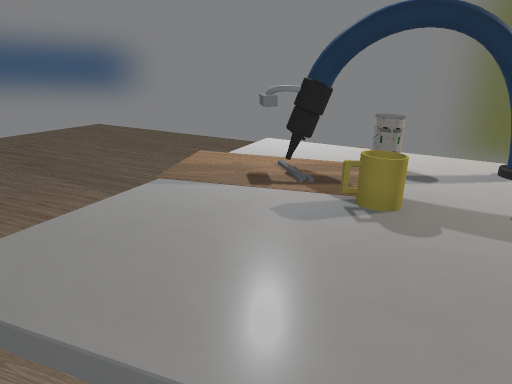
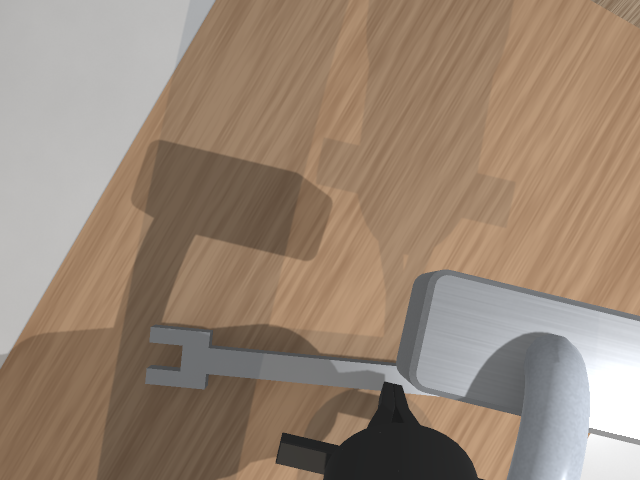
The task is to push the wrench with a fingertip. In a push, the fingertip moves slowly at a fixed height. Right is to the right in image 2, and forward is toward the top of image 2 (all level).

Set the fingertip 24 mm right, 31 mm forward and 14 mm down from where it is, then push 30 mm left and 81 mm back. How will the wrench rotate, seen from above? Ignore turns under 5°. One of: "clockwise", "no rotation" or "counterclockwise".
clockwise
